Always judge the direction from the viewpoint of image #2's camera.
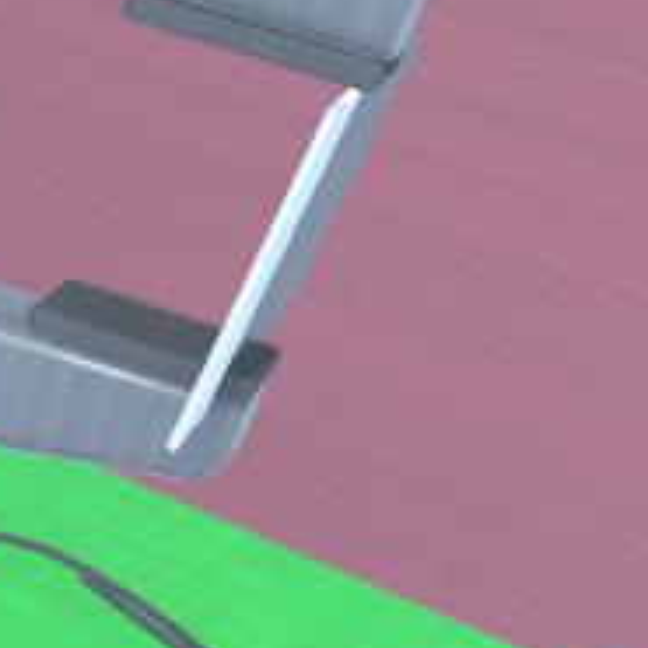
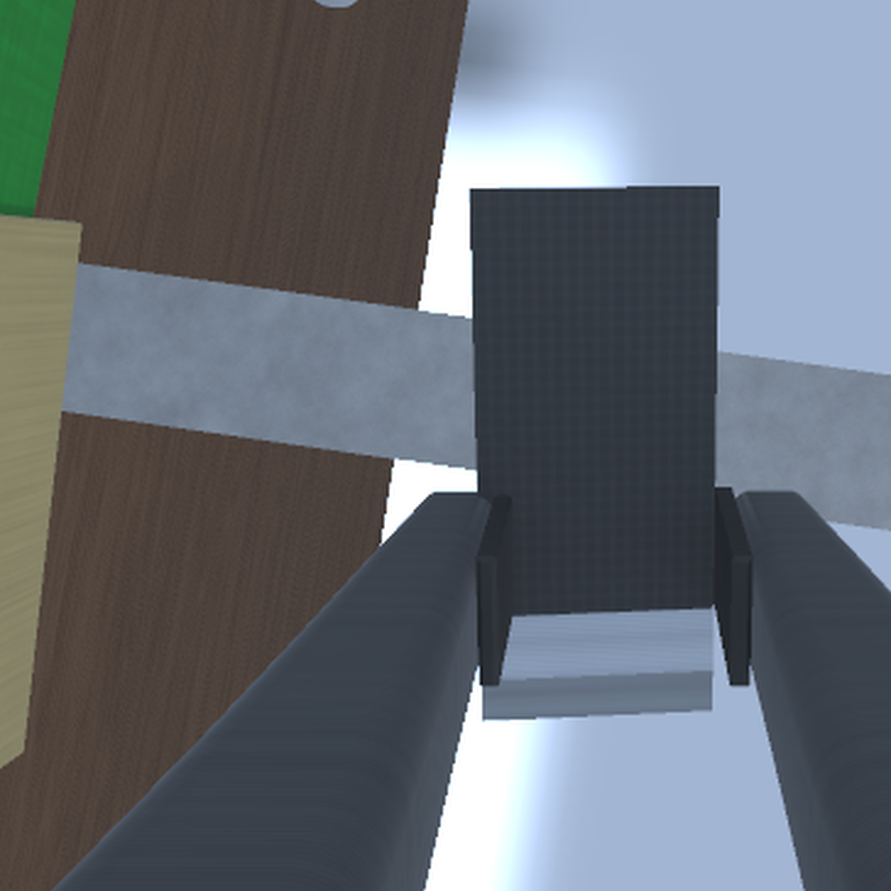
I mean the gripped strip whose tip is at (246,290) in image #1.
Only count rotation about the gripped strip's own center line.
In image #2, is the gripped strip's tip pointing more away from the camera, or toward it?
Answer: Away
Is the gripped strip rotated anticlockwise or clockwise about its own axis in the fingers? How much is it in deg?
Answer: 5° anticlockwise
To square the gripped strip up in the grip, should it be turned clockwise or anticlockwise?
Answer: Clockwise
